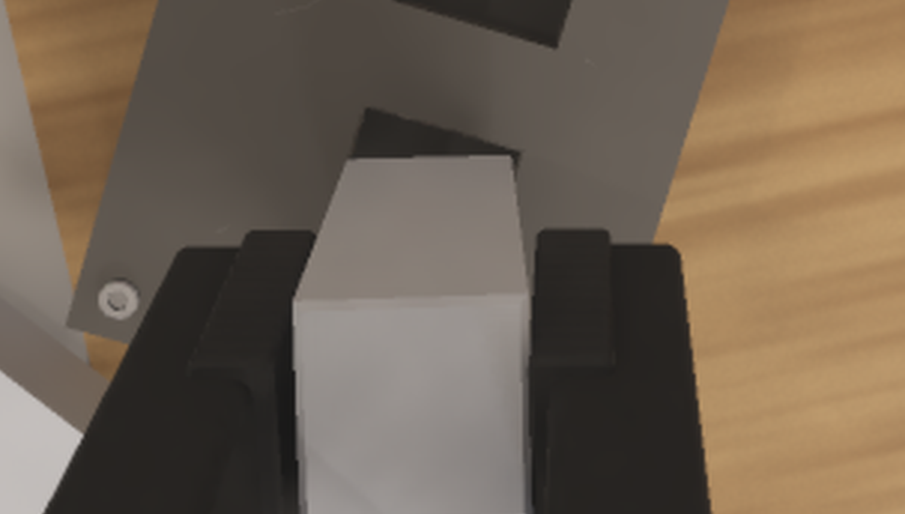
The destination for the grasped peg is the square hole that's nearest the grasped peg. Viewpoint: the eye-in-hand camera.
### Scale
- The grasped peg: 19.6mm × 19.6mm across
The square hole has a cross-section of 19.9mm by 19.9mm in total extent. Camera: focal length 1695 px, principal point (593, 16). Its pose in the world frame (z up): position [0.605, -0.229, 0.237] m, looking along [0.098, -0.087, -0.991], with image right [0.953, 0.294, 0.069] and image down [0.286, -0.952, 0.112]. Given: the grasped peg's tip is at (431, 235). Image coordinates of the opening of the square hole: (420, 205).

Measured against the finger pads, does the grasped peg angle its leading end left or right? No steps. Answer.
Left
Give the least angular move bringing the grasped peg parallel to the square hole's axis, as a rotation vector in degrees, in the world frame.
[0, 0, 0]
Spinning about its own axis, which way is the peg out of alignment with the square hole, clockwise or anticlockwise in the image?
It's out anticlockwise.
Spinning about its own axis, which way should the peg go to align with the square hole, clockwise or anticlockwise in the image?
It should go clockwise.
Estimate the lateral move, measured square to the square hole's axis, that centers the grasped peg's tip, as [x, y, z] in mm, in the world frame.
[-2.1, 1.7, 0.0]
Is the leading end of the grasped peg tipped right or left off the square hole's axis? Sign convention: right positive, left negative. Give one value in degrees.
0
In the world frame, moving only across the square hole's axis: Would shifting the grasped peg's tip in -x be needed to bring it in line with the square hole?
Yes
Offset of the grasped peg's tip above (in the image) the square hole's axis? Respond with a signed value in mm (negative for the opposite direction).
-2
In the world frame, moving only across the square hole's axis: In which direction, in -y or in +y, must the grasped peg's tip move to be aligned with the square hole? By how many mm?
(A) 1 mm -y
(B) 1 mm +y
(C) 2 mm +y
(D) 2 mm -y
C
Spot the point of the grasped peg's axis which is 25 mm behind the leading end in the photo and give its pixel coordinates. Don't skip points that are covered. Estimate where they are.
(426, 290)
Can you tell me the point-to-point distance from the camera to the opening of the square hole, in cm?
21.3 cm
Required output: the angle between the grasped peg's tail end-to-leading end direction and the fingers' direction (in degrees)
13
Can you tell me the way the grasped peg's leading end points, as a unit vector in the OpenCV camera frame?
[-0.07, -0.10, 0.99]
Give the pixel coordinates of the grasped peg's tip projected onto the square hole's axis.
(418, 217)
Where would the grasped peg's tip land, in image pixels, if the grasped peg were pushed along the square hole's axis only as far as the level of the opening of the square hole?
(432, 223)
